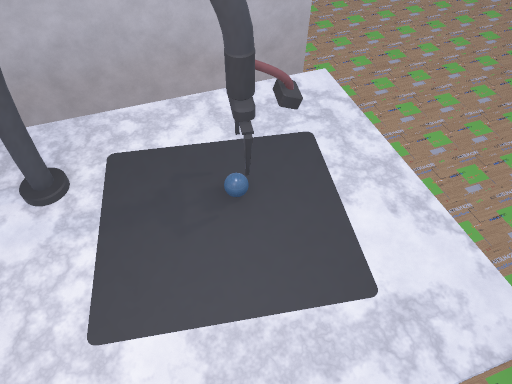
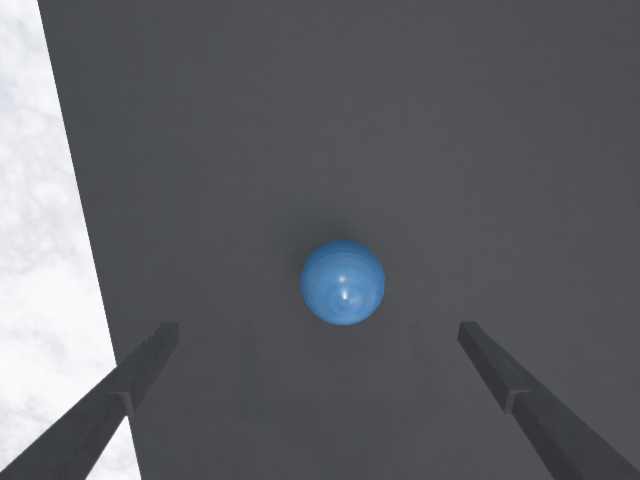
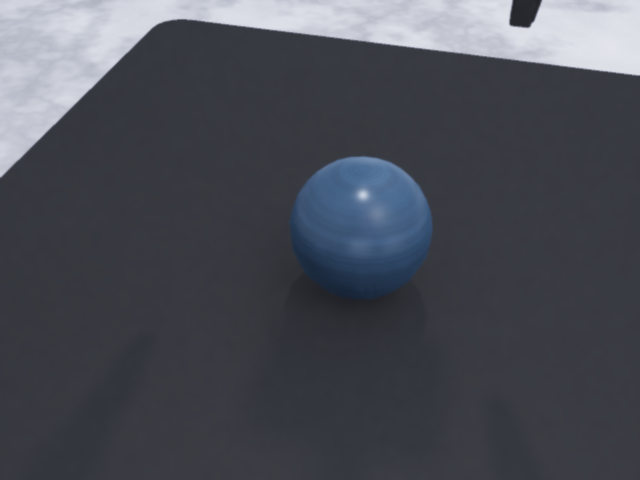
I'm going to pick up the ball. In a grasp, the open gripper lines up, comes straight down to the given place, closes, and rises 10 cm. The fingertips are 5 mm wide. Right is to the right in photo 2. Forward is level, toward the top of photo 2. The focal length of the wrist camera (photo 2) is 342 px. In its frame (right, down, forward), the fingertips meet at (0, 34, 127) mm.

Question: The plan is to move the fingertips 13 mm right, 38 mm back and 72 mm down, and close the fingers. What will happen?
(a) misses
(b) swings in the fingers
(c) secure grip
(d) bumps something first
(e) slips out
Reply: e
